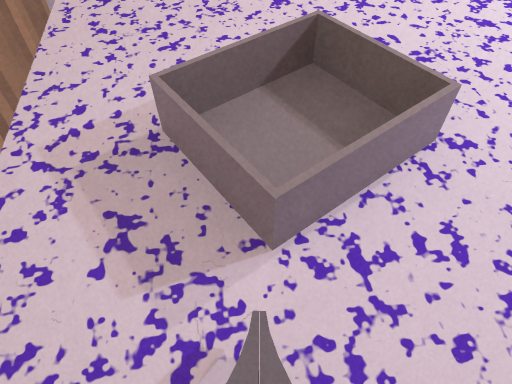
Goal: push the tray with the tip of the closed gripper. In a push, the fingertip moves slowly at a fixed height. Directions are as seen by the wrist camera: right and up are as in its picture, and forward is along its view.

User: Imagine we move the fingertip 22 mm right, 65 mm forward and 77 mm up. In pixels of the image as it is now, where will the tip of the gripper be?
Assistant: [296, 142]

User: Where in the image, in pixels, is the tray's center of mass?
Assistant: [298, 118]

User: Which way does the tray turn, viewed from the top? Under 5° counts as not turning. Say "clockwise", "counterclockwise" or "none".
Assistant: none
